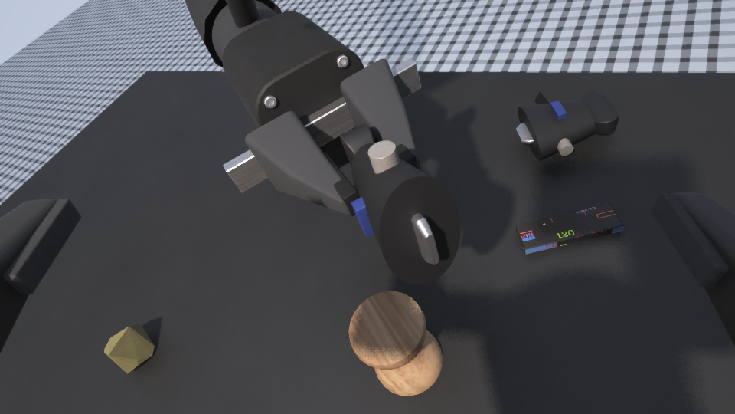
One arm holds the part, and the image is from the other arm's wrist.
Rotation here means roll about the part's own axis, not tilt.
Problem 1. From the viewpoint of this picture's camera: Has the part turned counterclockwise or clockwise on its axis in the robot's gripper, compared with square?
clockwise
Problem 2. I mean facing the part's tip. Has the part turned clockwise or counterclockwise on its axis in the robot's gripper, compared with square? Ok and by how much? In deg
clockwise, 3°
